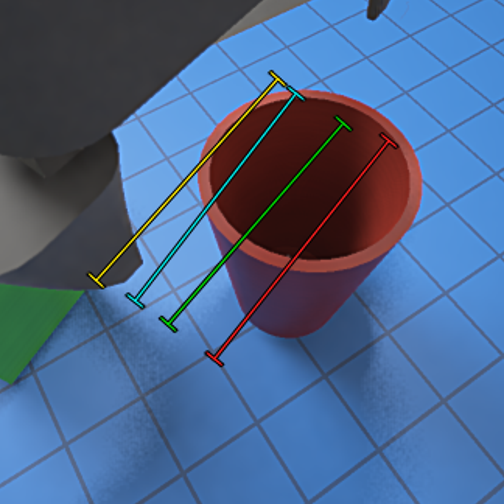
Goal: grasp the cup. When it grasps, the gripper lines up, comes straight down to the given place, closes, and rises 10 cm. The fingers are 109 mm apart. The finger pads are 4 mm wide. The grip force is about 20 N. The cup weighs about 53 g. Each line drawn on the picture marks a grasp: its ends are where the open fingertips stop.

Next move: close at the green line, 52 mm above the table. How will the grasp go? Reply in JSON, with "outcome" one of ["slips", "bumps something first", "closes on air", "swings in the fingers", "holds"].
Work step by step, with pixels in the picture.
Open fingertips: (168, 324) and (343, 123)
Way in: clear.
The fingers overlap it by 37 mm from their tips.
Width at the pads: 62 mm
Once gripped, the pads press on it about 10° from head-on.
Weight: about 53 g
Center of mass: (295, 244), 14 mm horizontally from the middle of where it's gripped
The pads can hold that.
Answer: {"outcome": "holds"}
